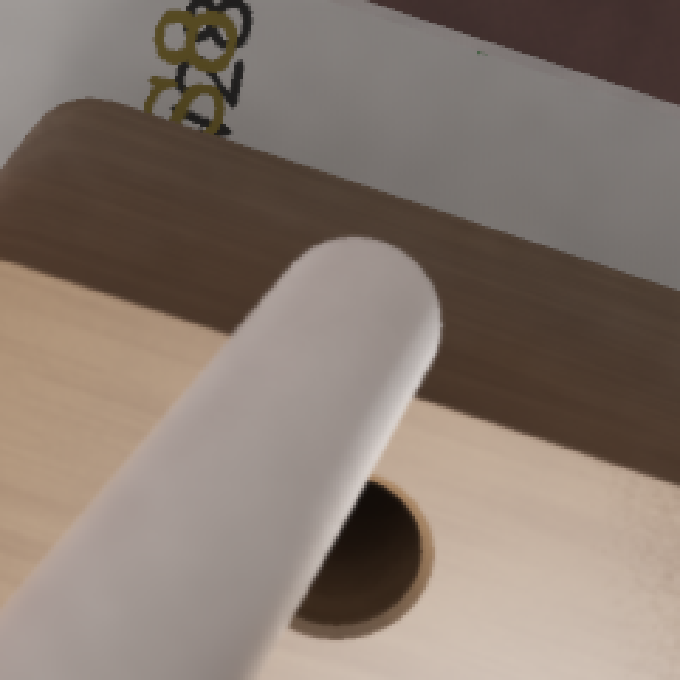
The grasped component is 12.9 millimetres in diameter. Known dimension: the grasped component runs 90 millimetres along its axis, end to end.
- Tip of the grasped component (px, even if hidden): [357, 318]
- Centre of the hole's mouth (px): [337, 556]
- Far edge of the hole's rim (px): [333, 630]
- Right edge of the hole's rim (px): [422, 558]
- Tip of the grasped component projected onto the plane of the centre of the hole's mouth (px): [357, 313]
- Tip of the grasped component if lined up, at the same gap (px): [336, 563]

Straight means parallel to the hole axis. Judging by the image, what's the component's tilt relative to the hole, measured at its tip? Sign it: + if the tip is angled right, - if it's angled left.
12°

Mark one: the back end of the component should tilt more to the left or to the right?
right

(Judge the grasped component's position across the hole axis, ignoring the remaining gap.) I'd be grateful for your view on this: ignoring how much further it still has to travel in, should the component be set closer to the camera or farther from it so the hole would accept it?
farther

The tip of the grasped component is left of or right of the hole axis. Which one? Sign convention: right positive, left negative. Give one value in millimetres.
0.7

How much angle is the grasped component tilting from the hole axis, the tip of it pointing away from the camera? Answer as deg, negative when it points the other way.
0
